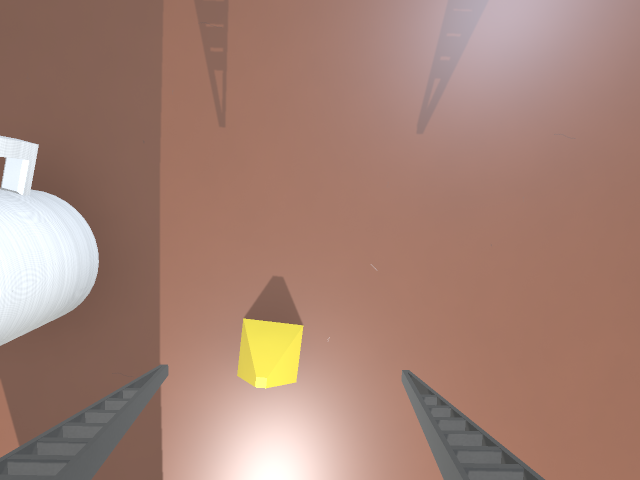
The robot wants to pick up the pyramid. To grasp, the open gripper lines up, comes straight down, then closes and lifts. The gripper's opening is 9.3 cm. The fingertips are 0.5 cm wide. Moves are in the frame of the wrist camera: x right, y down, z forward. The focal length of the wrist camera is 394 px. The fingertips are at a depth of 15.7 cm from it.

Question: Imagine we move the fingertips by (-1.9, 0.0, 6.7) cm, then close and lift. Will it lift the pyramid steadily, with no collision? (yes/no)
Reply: no

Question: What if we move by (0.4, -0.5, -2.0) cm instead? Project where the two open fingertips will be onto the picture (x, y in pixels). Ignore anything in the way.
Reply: (158, 374) and (425, 380)

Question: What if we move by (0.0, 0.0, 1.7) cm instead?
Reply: (182, 357) and (393, 362)
